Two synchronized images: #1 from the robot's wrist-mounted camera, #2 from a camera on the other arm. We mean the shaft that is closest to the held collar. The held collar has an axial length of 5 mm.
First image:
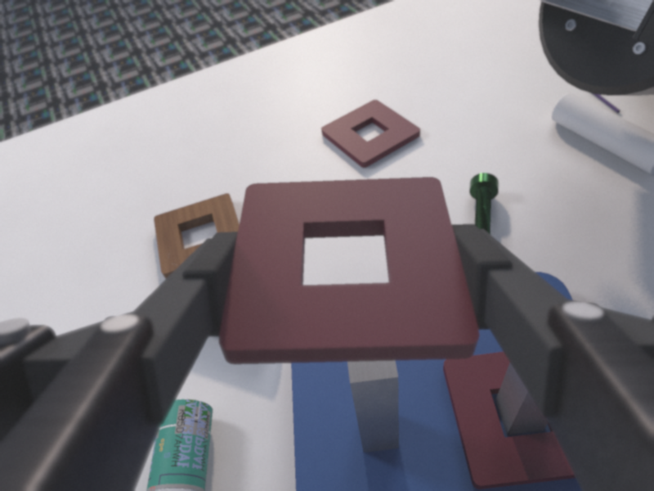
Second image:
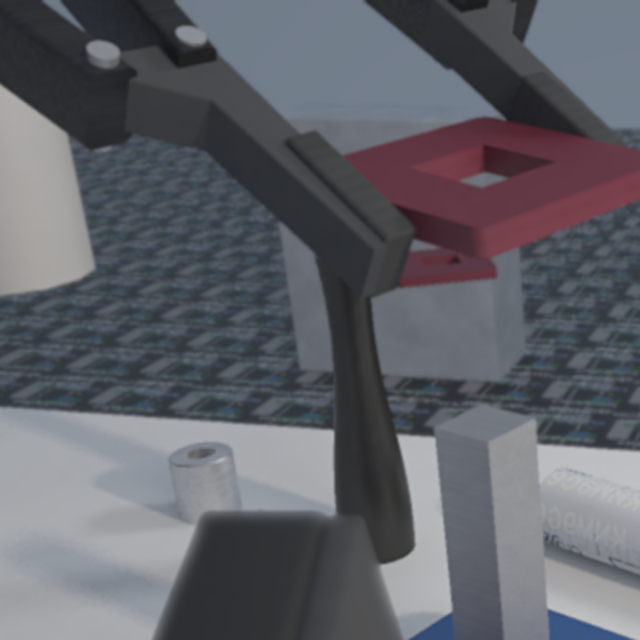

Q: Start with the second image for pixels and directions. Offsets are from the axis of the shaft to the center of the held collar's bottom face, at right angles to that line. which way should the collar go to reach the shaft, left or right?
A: left
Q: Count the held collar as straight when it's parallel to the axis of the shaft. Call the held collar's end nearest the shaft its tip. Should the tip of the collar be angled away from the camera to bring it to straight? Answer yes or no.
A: no
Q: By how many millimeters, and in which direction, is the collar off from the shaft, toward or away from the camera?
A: 2 mm away from the camera
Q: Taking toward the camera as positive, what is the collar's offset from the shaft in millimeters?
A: -2 mm
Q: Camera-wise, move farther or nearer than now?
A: Nearer
